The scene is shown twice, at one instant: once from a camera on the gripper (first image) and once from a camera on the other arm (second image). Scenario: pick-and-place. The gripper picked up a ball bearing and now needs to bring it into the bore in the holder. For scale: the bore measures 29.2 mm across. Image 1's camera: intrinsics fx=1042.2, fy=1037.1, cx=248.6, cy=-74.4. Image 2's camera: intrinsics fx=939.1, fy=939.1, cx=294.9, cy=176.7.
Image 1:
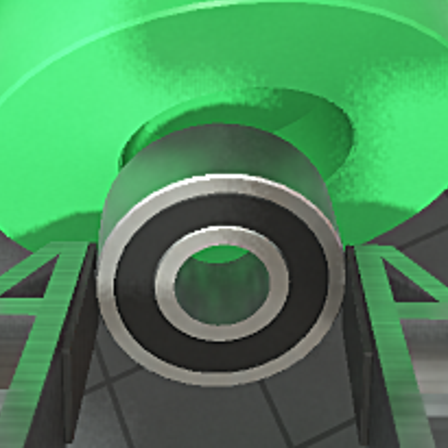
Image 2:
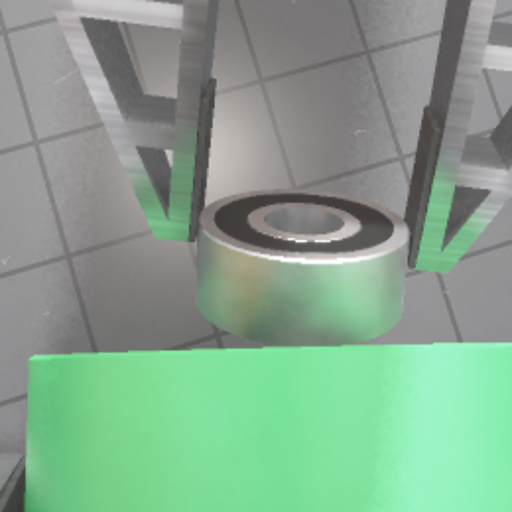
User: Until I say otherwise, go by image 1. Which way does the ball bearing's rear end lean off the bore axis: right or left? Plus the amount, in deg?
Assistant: left, 1°

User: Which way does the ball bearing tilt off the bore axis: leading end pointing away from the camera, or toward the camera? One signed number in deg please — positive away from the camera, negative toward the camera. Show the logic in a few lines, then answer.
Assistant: If it were straight, the ball bearing would be seen about 62° from end-on
It's seen about 34° from end-on
Its rear end leans 62 - 34 = 28° toward the camera, so its leading end points away from the camera
Answer: 28

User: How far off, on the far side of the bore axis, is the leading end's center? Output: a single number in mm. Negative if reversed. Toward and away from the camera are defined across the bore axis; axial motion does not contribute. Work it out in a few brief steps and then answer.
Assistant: Image 1: leading end at (217, 226), bore at (239, 158)
Image 2: leading end at (299, 299), bore at (275, 350)
Let g be the gap along the axis, d the offset away from image 1's camera, and s the offset to the right in image 1
s ≈ -3.8 mm
In image 1 it looks 7.7 mm out along the axis: 0.86 g + 0.52 d + 0.01 s = 7.7
In image 2 it looks 6.8 mm out along the axis: 1.0 g - 0.01 d = 6.8
Solving: g = 6.8 mm, d = 3.6 mm
Answer: 3.6

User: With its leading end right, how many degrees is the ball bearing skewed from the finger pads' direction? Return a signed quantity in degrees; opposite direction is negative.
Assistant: -4

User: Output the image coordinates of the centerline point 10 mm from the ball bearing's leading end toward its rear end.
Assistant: (221, 277)

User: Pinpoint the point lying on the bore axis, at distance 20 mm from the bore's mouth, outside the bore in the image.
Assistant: (262, 312)

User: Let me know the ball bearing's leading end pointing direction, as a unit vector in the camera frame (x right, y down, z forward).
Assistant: [-0.07, -0.31, 0.95]

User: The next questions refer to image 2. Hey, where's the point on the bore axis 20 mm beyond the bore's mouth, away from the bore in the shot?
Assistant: (272, 201)

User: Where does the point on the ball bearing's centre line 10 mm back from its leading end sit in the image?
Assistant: (303, 231)

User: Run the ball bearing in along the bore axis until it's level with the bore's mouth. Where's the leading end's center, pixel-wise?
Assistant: (300, 349)

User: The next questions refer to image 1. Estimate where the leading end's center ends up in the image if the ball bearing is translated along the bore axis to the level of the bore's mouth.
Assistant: (211, 177)
